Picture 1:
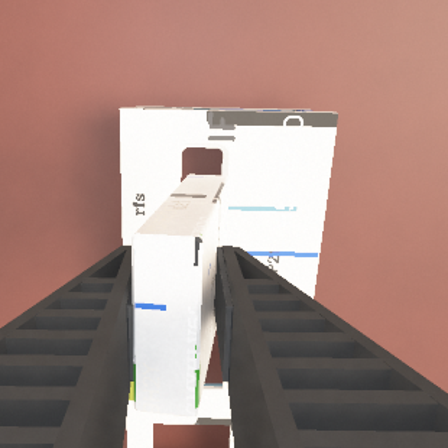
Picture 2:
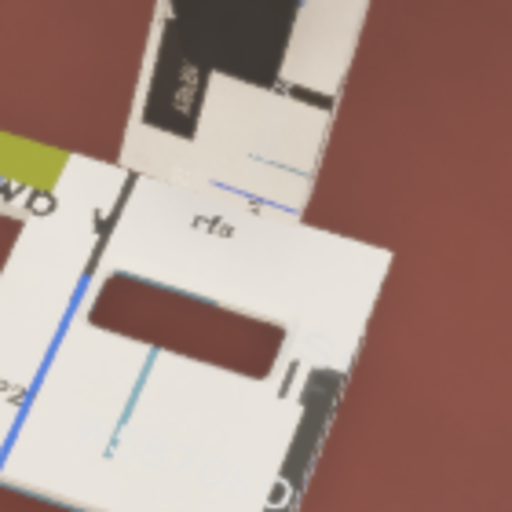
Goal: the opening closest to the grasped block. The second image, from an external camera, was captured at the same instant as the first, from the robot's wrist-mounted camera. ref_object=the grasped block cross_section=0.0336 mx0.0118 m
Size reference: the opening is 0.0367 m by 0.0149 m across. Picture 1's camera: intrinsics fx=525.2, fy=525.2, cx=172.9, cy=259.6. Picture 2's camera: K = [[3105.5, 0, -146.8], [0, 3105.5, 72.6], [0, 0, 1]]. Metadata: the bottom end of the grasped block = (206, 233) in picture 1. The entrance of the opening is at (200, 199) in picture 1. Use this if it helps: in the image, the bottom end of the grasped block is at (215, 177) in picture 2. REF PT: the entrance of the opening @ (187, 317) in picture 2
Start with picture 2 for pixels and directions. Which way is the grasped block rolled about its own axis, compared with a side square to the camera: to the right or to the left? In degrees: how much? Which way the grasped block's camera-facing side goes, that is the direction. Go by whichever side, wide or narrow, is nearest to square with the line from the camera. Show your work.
Across its leading end, its midline runs from (130, 146) to (301, 208)
Square to the camera, that would run from (127, 153) to (304, 201)
So it's rolled about 7° to the left
Answer: 7° left
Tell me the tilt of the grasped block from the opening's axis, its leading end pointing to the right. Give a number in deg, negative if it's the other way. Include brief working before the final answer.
Leading end at (215, 177)
20 mm back along its center line: (236, 97)
If it were straight, that would be at (222, 106)
The difference has a component of 13.8 px to the right
At about 5.78 px/mm, that's 13.8 / 5.78 = 2.4 mm
Its back end leans asin(2.4 / 20) = 7° that way, so its leading end points to the left
Answer: -7
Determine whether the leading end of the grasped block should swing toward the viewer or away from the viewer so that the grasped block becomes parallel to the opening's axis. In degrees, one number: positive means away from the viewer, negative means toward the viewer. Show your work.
If it were straight, the grasped block would be seen about 38° from end-on
It's seen about 46° from end-on
Its back end leans 46 - 38 = 8° away from the viewer, so its leading end points toward the viewer
Answer: 8
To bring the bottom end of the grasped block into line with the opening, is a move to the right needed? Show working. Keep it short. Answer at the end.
Leading end at (215, 177), opening at (187, 317)
Gap along the axis ≈ 44.4 mm
Pushed straight in, it lands at (201, 322)
Its miss has a component of 14.4 px to the right
Scale that way ≈ 5.3 px/mm
Offset = 14.4 / 5.3 = 2.7 mm
Answer: No
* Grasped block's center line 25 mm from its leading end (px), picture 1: (195, 259)
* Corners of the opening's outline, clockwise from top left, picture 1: (181, 148), (223, 149), (218, 246), (179, 245)
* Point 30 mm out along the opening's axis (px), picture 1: (204, 226)
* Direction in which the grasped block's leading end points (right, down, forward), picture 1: [0.17, -0.30, 0.94]
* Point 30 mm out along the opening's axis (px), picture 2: (196, 221)
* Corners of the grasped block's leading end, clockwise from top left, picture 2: (139, 128), (309, 189), (293, 227), (120, 165)
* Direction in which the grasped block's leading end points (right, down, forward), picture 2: [-0.11, 0.72, 0.69]
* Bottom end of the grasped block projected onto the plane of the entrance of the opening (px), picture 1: (201, 191)
